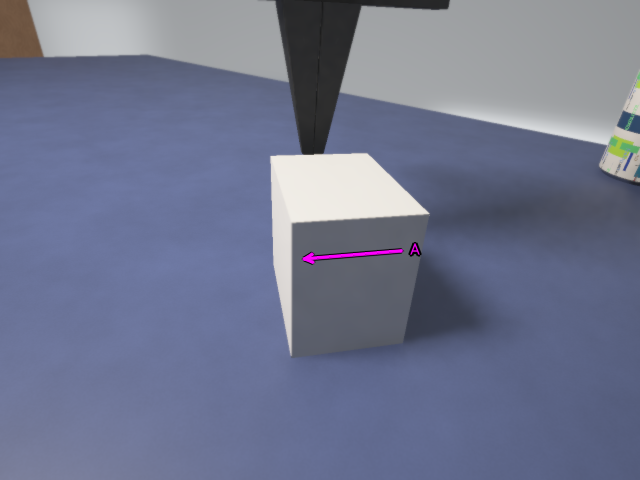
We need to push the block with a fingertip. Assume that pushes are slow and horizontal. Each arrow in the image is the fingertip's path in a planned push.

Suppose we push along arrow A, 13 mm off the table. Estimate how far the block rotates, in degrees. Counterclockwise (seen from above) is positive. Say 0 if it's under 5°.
47
